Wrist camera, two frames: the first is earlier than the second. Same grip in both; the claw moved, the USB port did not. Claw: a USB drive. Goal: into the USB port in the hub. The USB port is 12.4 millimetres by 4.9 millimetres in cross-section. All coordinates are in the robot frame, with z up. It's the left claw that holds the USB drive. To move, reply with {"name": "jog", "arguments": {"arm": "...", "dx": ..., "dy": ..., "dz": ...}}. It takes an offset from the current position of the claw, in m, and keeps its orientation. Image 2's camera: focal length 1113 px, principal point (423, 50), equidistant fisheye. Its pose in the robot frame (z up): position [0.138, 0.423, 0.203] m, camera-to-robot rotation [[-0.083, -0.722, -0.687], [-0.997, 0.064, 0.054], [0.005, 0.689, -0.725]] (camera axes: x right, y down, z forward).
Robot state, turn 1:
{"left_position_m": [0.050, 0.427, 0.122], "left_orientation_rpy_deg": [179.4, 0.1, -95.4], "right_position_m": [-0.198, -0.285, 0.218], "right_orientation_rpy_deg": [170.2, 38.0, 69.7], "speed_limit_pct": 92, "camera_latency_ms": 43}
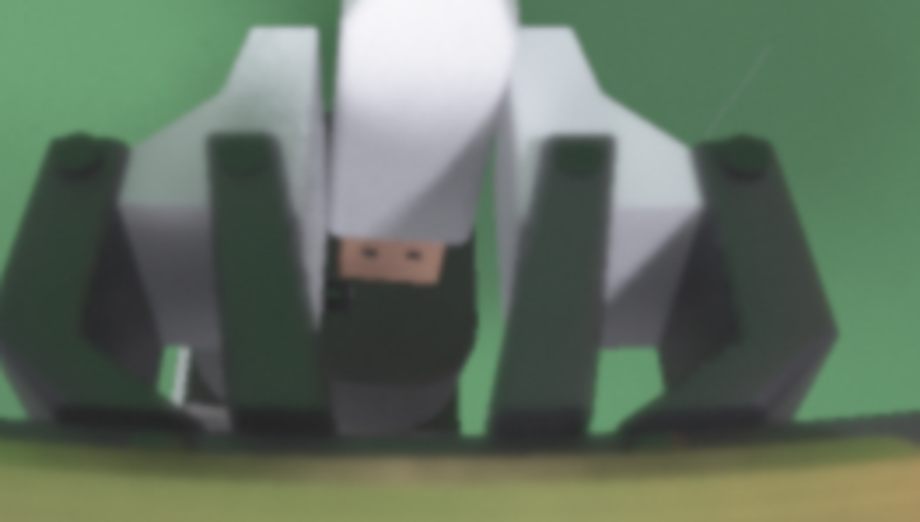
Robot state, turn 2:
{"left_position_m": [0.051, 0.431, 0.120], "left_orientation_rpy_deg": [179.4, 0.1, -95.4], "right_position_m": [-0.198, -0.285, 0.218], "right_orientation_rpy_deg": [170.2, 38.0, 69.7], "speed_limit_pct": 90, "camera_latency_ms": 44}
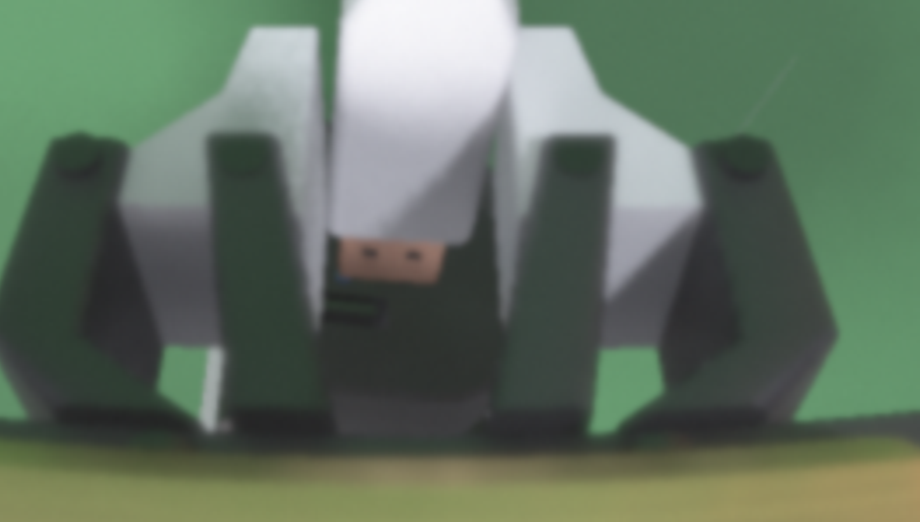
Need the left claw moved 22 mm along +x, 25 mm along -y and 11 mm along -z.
{"name": "jog", "arguments": {"arm": "left", "dx": 0.022, "dy": -0.025, "dz": -0.011}}
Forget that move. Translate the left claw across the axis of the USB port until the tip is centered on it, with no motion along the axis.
{"name": "jog", "arguments": {"arm": "left", "dx": 0.001, "dy": 0.004, "dz": 0.000}}
